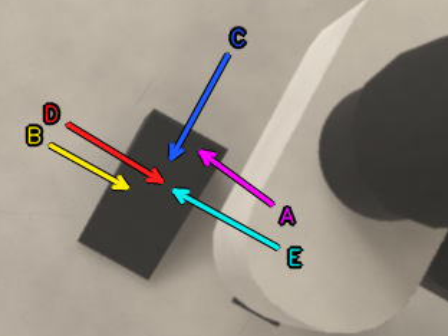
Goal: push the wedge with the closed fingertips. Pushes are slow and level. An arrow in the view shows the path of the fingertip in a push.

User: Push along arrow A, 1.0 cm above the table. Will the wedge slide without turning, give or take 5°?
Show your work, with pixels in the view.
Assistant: The push goes from [271, 204] to [201, 152].
In the view, it goes mostly left.
The center of mass is at [159, 179].
The push's line passes above the center of mass.
Pushing left, above the center of mass, turns it counterclockwise.
Answer: No
